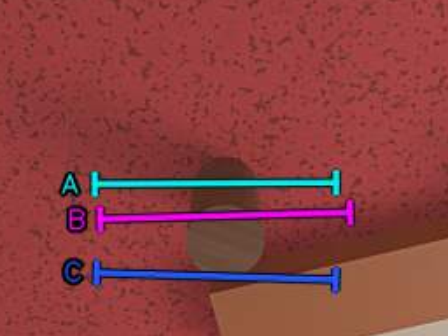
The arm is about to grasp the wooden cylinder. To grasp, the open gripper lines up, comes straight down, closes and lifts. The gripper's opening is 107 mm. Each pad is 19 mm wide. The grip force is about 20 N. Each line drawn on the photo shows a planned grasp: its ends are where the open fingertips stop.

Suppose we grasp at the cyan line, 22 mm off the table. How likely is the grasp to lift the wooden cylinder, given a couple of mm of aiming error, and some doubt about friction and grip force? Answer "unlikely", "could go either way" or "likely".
likely
